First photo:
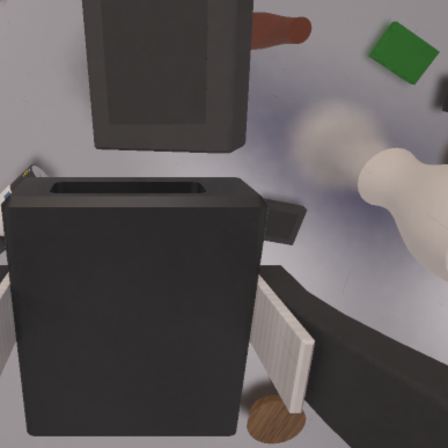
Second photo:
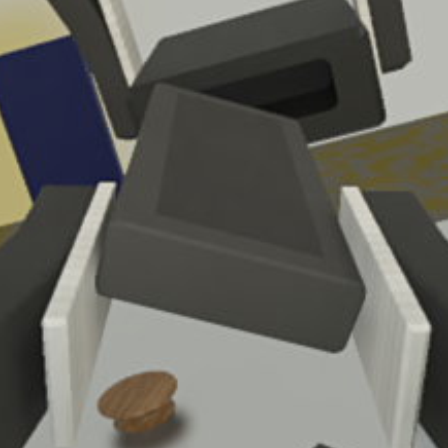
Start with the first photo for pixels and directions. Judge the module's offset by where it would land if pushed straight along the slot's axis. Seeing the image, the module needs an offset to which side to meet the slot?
The left
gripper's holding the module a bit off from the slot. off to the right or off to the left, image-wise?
to the right
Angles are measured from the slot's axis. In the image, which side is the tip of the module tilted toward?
Right
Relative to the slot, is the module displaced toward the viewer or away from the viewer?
Away from the viewer
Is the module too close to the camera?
No.
